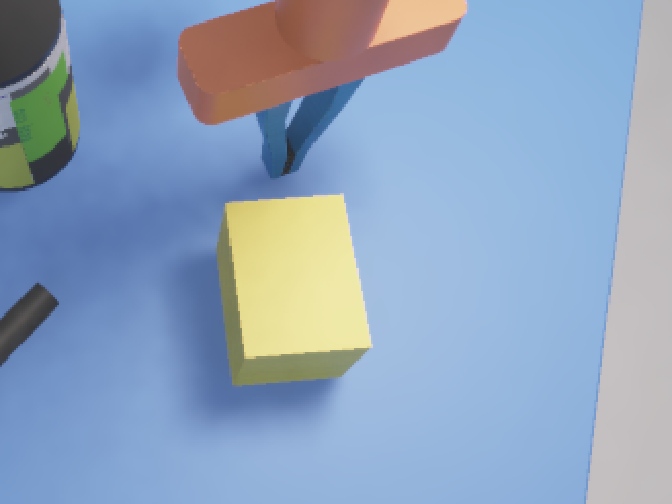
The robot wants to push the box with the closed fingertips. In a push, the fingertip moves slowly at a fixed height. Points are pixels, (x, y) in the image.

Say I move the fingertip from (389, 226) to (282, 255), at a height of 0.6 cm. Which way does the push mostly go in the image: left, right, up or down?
left

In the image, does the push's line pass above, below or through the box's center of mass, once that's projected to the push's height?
Above it

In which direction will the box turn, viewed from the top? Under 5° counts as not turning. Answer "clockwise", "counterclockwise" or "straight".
counterclockwise
